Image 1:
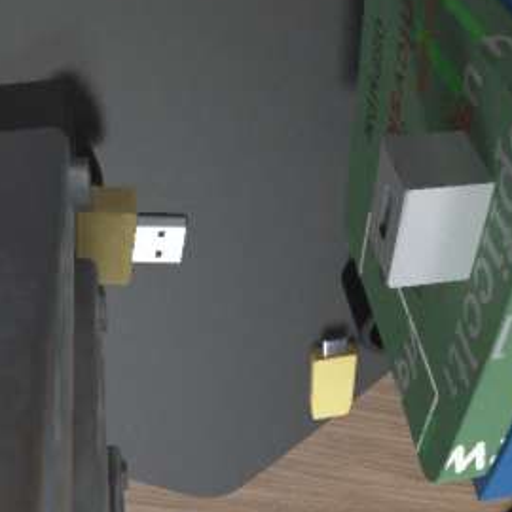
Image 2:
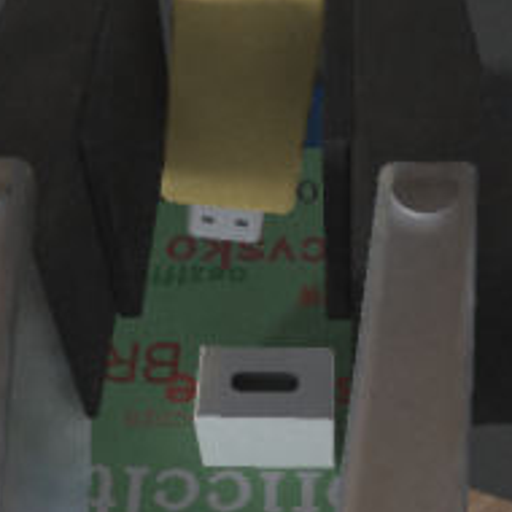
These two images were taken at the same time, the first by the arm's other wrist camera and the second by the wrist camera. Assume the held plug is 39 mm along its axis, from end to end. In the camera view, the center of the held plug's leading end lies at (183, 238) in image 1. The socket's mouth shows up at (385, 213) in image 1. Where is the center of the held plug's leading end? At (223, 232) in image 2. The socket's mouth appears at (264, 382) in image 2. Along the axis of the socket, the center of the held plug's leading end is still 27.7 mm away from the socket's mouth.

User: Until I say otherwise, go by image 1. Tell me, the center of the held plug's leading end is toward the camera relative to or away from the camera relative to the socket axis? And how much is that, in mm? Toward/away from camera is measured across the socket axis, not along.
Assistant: Away, 3.5 mm

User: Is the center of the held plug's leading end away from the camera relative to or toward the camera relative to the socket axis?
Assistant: Away

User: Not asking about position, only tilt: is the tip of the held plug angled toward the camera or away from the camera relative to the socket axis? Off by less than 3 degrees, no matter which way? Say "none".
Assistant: Away

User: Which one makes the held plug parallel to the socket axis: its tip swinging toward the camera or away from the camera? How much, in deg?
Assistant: Toward, 5.7 degrees

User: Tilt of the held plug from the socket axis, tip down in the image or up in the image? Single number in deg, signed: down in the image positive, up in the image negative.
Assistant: 6.3

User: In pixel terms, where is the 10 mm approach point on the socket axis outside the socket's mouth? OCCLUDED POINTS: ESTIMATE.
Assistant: (315, 219)

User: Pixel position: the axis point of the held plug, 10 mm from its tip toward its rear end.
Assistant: (110, 236)

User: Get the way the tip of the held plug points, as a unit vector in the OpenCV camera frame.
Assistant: [1.00, 0.03, 0.02]

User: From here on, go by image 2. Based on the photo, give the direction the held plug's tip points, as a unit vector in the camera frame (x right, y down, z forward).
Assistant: [-0.15, 0.76, 0.64]

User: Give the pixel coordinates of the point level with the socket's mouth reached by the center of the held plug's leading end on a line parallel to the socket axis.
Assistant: (241, 369)

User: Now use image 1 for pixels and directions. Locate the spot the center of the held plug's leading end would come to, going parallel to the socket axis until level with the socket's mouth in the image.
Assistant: (378, 221)

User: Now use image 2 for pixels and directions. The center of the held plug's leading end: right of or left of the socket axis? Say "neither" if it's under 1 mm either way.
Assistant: Left

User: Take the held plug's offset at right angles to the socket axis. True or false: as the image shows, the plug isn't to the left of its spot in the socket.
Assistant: False
